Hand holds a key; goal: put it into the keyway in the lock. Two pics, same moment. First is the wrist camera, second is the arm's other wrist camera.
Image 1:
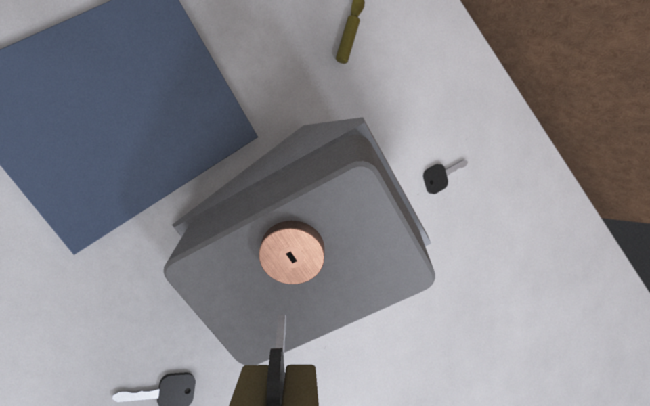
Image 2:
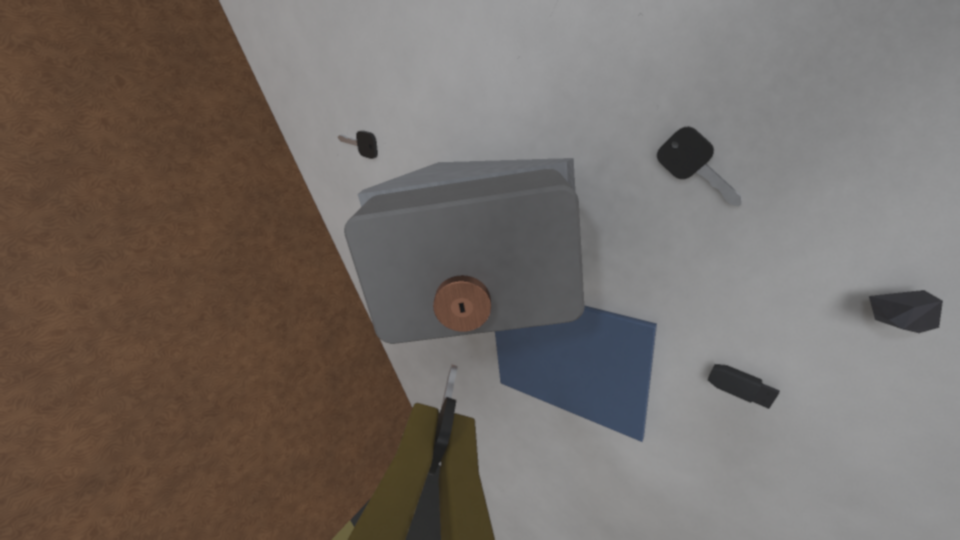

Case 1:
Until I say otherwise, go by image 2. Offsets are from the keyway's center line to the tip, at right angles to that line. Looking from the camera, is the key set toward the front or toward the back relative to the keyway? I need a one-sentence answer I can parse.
It is set toward the back.

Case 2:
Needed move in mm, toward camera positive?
2.3 mm

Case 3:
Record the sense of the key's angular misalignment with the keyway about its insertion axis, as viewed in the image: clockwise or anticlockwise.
clockwise

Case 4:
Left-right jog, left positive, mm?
-0.8 mm

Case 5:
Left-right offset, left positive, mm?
0.8 mm

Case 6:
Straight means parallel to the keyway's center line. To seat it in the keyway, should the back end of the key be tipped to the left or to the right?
right
